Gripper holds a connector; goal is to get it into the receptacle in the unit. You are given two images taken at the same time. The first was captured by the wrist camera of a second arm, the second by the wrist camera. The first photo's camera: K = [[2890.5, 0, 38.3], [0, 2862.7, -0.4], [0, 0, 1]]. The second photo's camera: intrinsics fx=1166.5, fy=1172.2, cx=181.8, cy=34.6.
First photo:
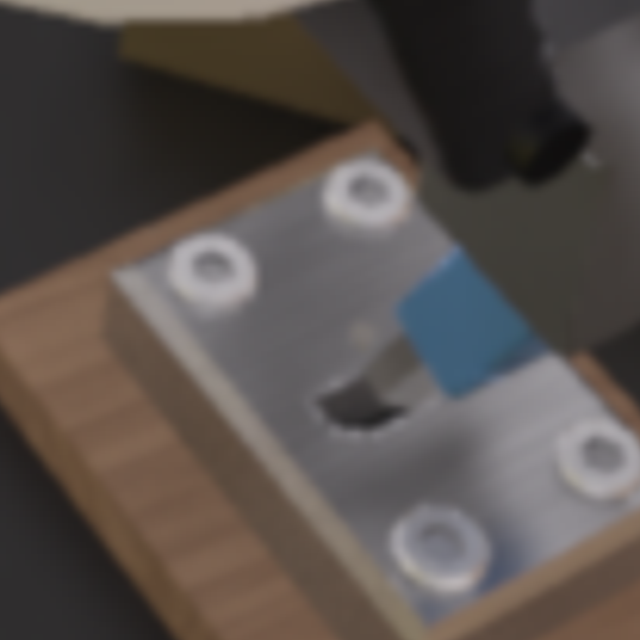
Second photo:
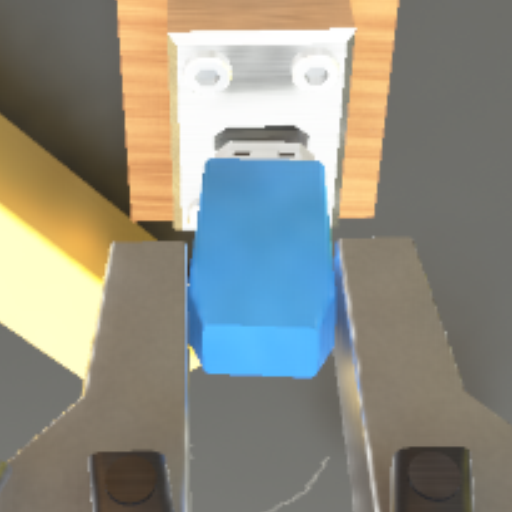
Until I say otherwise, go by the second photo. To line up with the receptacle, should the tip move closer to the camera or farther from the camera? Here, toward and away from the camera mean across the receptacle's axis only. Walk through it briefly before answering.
The second photo: tip at (264, 155), receptacle at (261, 137)
The first photo: tip at (448, 360), receptacle at (403, 384)
Let g be the gap along the axis, d the offset away from the second photo's camera, and s the offset to the right in the second photo
s ≈ 0.3 mm
In the second photo it looks 2.5 mm out along the axis: 0.68 g + 0.73 d = 2.5
In the first photo it looks 2.7 mm across the axis (right is positive): -0.83 d - 0.56 s = 2.7
Solving: g = 7.4 mm, d = -3.5 mm
So: Farther
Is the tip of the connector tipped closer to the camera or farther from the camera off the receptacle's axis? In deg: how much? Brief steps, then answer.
Tip at (264, 155)
30 mm back along its center line: (262, 266)
If it were straight, that would be at (279, 328)
The difference has a component of 52.1 px closer to the camera
At about 5.47 px/mm, that's 52.1 / 5.47 = 9.5 mm
Its tail end leans asin(9.5 / 30) = 18° that way, so its tip points farther from the camera
So: 18 degrees farther
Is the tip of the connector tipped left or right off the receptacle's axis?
Right
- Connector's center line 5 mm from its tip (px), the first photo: (477, 336)
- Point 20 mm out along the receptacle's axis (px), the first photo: (450, 224)
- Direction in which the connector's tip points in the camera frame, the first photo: [-0.30, 0.46, 0.83]
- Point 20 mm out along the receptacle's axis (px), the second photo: (269, 239)
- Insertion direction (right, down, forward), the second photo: [0.00, -0.61, 0.79]
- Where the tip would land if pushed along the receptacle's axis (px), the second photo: (261, 120)
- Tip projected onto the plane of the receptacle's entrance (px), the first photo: (431, 417)
